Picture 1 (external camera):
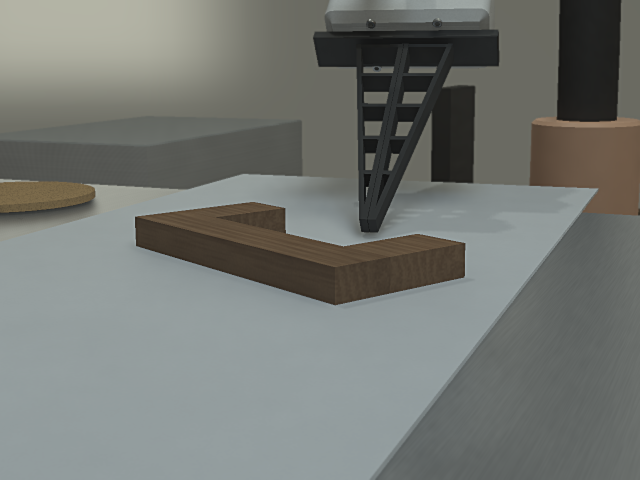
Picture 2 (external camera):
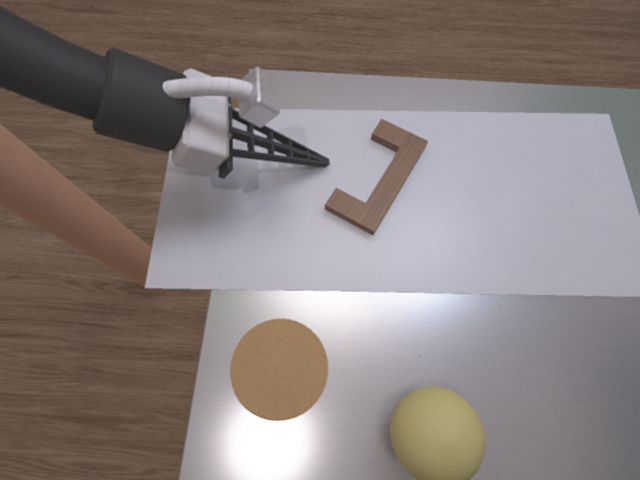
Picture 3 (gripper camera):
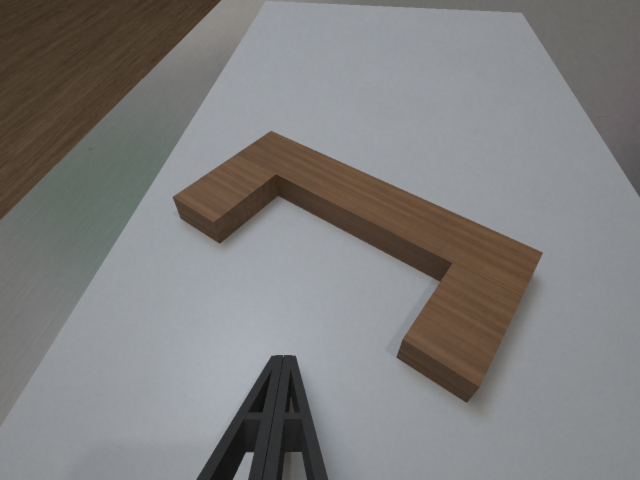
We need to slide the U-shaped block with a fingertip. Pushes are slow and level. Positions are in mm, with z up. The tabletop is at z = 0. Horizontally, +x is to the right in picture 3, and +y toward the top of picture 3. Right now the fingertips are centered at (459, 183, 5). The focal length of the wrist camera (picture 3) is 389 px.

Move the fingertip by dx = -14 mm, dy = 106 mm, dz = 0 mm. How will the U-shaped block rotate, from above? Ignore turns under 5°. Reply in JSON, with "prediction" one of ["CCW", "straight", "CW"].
{"prediction": "CW"}

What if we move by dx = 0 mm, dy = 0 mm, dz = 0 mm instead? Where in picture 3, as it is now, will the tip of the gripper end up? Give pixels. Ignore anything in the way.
(284, 367)
